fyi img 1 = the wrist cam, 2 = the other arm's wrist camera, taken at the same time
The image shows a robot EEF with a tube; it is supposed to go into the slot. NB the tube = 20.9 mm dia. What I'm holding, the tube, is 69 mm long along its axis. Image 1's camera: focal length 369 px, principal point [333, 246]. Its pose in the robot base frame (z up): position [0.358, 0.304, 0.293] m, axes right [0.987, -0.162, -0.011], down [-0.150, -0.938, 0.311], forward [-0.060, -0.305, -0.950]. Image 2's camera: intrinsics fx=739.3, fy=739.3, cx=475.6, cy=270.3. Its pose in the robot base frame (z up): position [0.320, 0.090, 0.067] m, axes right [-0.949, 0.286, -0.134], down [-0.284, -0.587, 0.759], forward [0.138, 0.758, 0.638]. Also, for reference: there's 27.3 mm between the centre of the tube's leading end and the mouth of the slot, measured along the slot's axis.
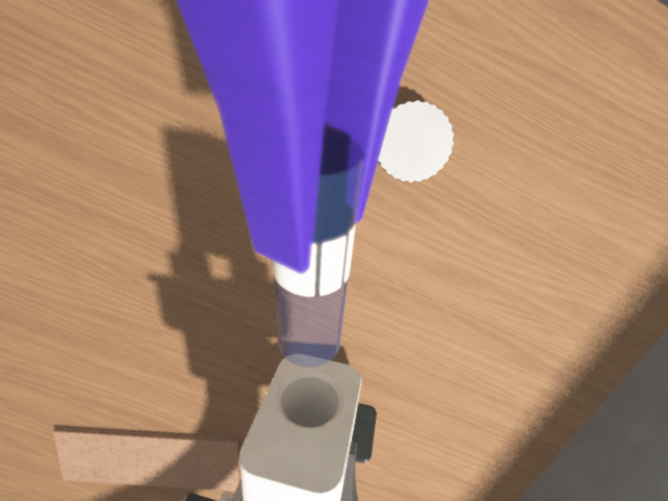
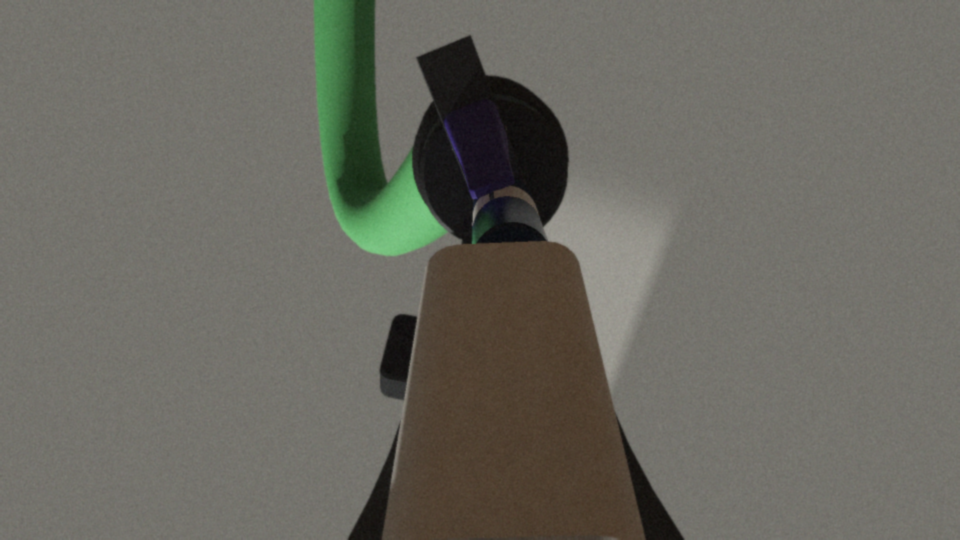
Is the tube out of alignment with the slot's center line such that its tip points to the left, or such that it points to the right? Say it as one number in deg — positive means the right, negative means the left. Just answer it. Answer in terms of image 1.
1
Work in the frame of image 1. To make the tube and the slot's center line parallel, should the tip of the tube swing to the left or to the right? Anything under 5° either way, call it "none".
none
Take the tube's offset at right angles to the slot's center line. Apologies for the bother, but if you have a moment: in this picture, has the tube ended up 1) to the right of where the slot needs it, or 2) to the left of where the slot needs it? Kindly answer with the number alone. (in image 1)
2
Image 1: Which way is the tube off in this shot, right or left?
It's off to the left.
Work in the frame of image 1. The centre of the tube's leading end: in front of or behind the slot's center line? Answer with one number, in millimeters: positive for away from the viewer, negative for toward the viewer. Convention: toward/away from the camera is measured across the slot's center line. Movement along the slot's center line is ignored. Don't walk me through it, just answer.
1.1
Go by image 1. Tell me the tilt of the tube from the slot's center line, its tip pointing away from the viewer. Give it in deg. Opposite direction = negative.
11
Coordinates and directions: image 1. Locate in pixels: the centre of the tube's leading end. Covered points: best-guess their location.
[309, 340]
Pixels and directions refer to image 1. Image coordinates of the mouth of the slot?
[310, 397]
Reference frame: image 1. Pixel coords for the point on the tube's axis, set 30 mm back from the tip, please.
[311, 278]
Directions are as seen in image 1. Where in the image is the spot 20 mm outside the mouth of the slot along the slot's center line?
[313, 359]
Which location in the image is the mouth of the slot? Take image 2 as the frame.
[506, 321]
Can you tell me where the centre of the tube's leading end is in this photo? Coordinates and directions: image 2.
[512, 262]
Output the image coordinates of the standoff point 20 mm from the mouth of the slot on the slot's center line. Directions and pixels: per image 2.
[504, 278]
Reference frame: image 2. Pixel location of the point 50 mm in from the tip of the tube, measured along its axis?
[505, 218]
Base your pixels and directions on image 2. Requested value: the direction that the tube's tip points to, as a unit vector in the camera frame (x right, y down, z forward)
[0.00, 0.29, -0.96]
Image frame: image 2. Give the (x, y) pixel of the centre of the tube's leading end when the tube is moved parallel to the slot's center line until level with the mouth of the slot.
[515, 318]
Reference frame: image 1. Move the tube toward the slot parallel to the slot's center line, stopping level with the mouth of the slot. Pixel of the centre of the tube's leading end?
[305, 394]
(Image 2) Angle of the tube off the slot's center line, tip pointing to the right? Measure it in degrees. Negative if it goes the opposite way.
1
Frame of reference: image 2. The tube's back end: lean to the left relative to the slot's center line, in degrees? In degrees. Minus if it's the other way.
1
